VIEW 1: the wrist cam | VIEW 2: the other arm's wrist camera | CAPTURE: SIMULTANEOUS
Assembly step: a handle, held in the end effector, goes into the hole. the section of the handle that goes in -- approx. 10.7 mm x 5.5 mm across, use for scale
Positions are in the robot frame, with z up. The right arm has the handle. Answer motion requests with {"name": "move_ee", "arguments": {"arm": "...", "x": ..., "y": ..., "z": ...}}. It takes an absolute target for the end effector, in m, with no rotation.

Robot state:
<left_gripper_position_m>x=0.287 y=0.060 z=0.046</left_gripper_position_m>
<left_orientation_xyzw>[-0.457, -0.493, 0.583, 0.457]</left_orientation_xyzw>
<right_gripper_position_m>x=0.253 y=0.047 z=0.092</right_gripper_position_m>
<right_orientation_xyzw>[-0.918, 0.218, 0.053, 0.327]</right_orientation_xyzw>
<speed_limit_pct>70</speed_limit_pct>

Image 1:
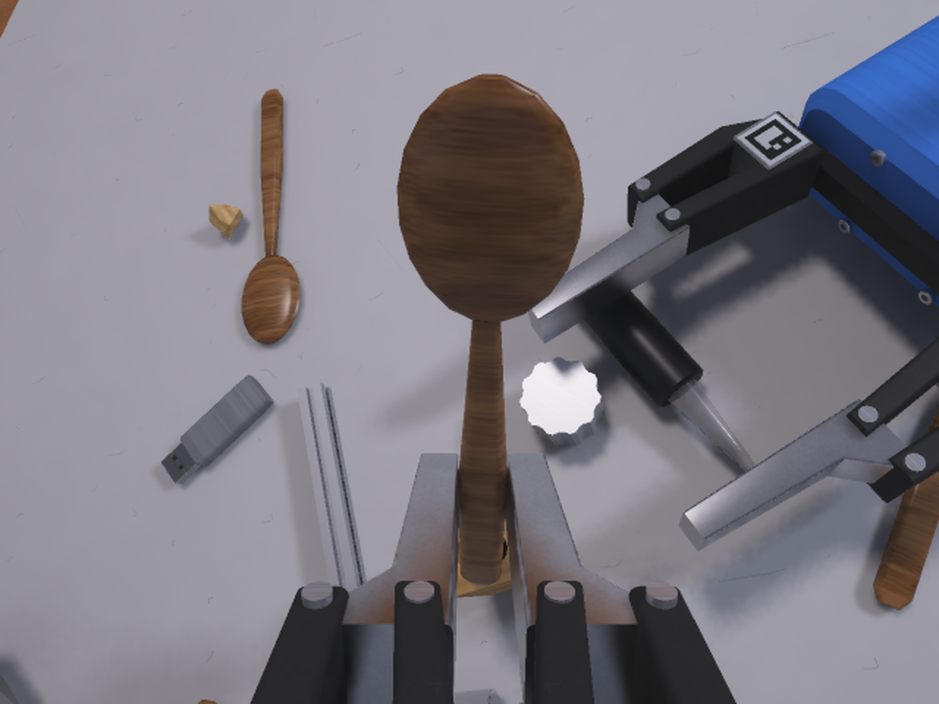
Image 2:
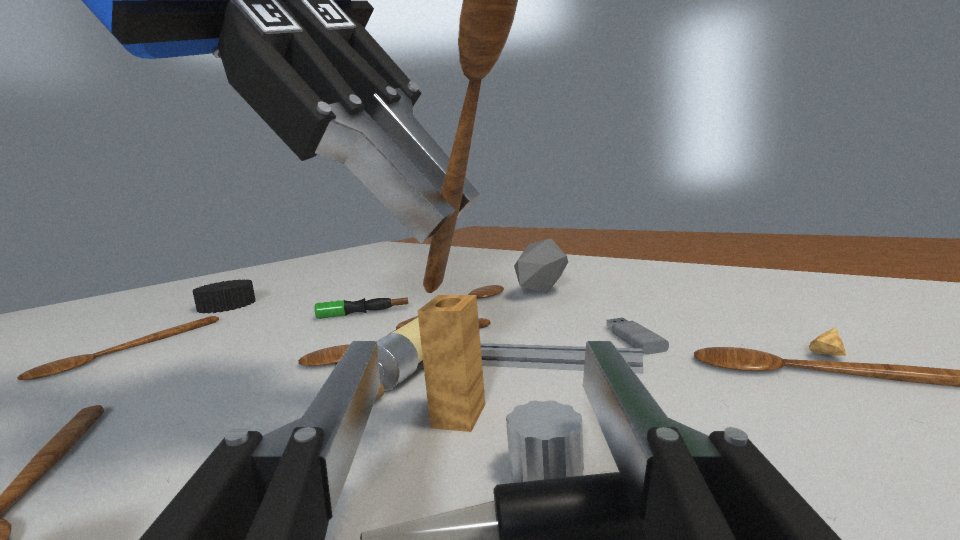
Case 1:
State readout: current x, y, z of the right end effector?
x=0.253 y=0.047 z=0.092
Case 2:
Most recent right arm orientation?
[-0.918, 0.218, 0.053, 0.327]
